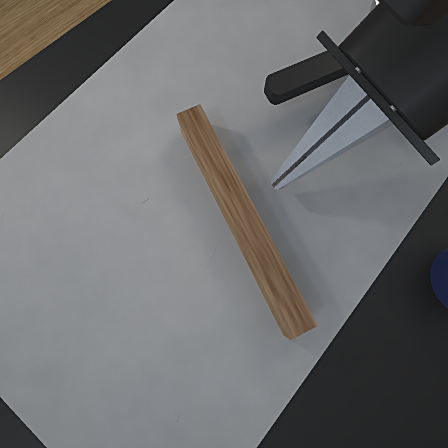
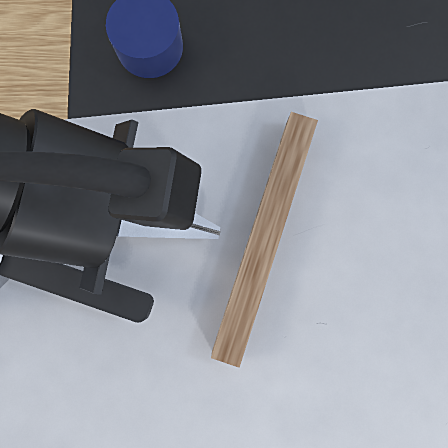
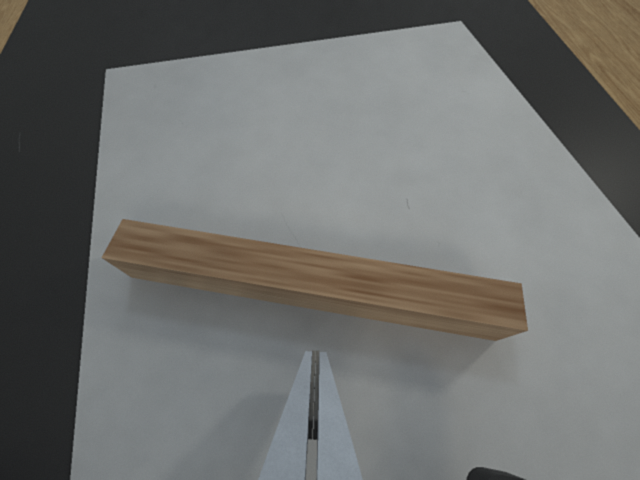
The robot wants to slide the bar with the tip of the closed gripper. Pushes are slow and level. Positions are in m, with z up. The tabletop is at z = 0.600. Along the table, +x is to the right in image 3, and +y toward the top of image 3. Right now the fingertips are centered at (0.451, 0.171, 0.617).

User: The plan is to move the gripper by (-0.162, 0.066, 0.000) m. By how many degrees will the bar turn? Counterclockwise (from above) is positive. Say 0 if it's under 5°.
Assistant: 0

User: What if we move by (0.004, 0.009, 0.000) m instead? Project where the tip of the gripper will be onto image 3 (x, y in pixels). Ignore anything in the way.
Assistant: (323, 340)
